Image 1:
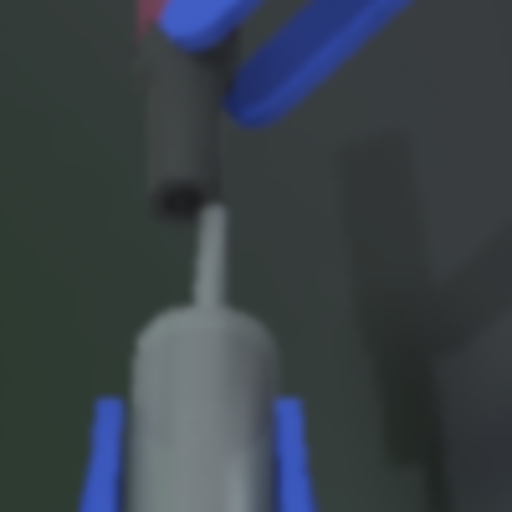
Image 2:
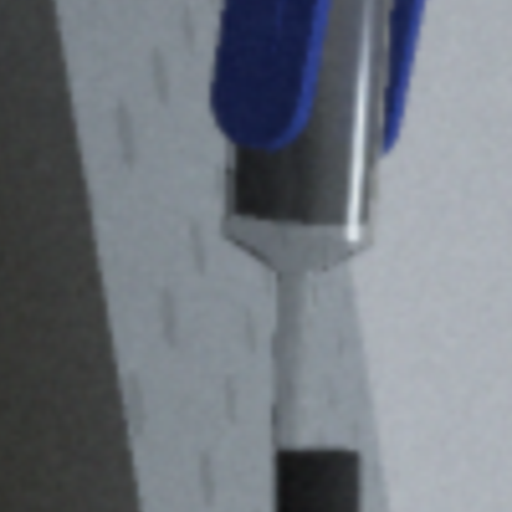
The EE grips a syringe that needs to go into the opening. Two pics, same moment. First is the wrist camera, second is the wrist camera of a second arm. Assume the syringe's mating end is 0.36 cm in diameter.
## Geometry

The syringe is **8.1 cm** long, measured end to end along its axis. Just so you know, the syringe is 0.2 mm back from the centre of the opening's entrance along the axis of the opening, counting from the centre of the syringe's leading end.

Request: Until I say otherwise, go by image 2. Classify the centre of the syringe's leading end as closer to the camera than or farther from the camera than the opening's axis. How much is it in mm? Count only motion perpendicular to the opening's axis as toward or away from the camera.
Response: closer, 2 mm

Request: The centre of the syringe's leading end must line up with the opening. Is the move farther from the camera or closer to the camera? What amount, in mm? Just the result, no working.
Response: farther, 2 mm

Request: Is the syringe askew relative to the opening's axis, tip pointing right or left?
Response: left

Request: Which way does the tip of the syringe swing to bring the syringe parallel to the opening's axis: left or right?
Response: right
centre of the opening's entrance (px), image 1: (186, 203)
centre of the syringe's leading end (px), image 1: (216, 215)
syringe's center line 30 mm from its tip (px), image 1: (202, 443)
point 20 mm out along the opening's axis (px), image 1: (185, 353)
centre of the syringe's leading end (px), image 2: (286, 449)
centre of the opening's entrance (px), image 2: (318, 450)
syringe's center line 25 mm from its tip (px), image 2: (302, 173)
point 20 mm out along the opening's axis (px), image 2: (321, 233)
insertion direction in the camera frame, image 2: [-0.01, 0.98, 0.18]
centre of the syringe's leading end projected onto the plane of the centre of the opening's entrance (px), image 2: (286, 451)
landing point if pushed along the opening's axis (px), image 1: (216, 214)

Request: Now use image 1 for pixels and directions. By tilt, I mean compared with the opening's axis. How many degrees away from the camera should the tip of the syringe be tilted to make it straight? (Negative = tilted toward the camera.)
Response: -1.7°

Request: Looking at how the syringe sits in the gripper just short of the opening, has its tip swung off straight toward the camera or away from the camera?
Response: Its tip has swung 1.7° away from the camera.
